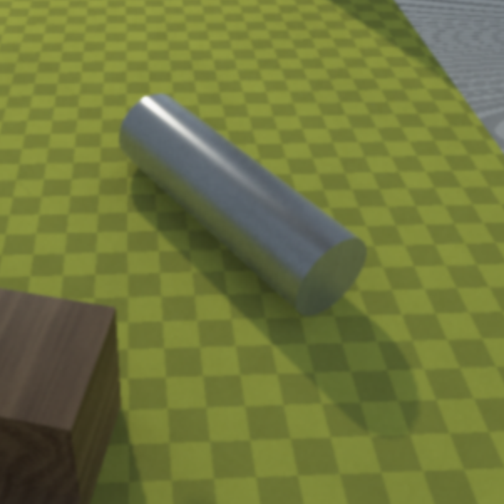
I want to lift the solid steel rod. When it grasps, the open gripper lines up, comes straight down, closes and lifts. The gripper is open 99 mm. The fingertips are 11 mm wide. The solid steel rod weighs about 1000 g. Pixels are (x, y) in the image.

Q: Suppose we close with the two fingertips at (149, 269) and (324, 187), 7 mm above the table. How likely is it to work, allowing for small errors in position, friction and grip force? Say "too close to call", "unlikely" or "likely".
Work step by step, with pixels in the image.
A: Way in: clear.
The fingers overlap it by 29 mm from their tips.
Width at the pads: 36 mm
Once gripped, the pads press on it head-on.
Weight: about 1000 g
Center of mass: (229, 193), 11 mm horizontally from the middle of where it's gripped
The pads can hold that.
Answer: likely
